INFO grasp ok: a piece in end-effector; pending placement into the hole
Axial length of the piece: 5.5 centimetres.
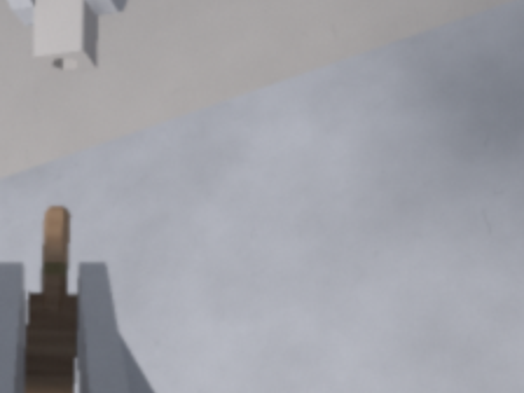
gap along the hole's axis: 26 mm
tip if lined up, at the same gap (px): [63, 212]
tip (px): [57, 207]
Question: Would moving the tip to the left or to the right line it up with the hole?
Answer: right
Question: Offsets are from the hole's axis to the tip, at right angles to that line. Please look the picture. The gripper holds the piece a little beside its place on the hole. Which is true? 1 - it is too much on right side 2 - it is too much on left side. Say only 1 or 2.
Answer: 2
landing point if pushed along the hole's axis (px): [60, 55]
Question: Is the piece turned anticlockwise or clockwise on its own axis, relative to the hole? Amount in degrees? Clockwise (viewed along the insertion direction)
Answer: Can't tell exactly from this view: probably between 31° clockwise and 10° anticlockwise. A closer look or another angle would help.
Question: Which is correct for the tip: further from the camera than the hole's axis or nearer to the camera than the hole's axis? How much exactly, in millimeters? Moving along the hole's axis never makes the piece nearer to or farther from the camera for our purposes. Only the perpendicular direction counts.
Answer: nearer, 3 mm
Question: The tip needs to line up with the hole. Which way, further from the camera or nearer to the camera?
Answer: further
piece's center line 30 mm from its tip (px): [49, 388]
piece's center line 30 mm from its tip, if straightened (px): [54, 388]
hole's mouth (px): [65, 63]
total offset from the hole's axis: 4 mm
